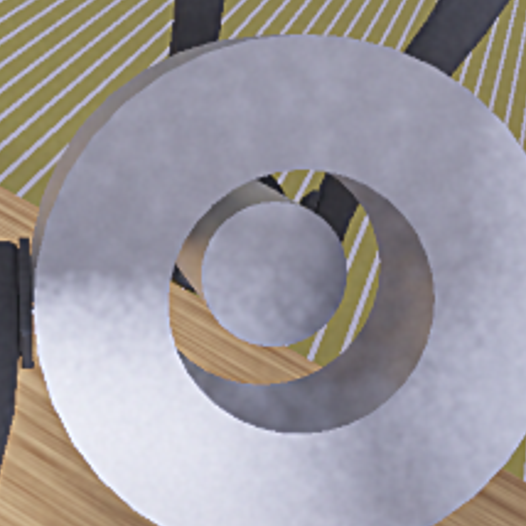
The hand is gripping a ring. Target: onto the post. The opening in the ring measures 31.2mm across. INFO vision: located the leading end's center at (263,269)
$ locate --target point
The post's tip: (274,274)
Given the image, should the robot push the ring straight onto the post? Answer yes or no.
Yes. It's lined up and straight, so push it straight on.

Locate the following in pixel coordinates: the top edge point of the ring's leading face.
(266,36)

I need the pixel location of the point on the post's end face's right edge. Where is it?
(347,274)

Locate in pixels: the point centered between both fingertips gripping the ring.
(263,248)

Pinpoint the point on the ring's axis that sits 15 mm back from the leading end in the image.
(291,294)

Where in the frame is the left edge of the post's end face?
(201,274)

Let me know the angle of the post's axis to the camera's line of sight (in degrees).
17°

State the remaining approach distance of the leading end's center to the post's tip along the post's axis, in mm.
6 mm

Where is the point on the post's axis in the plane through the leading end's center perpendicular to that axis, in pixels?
(283,282)
